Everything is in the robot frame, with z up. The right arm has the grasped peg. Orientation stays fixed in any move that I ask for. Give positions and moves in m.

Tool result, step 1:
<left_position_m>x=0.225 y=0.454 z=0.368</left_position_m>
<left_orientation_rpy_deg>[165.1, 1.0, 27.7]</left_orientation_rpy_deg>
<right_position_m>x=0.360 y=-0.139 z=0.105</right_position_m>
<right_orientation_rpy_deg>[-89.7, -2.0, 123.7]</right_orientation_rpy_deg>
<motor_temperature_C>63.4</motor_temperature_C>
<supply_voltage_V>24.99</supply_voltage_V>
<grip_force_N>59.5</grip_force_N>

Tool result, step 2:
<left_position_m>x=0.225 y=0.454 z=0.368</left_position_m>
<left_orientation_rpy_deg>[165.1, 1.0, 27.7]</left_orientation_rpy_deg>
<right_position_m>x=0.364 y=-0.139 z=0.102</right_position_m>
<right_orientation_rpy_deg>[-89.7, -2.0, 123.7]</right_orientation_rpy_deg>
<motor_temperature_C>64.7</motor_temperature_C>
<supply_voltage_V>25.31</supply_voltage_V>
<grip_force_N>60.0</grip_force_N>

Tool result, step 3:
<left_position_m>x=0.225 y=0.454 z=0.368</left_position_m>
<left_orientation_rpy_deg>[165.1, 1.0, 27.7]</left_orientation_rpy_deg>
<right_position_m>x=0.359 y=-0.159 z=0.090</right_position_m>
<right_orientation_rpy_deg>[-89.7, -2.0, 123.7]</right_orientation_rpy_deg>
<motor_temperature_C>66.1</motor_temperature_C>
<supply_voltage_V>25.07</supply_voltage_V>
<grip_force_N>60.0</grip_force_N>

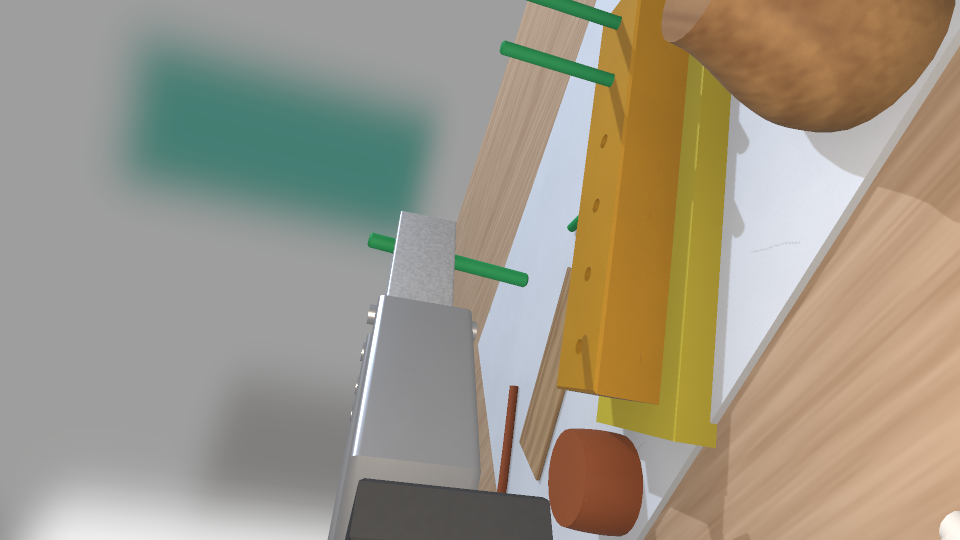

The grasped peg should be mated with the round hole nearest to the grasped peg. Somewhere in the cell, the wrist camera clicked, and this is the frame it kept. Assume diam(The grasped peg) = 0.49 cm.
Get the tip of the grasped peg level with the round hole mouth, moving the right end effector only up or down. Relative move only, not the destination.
x=0.000 y=0.000 z=-0.020
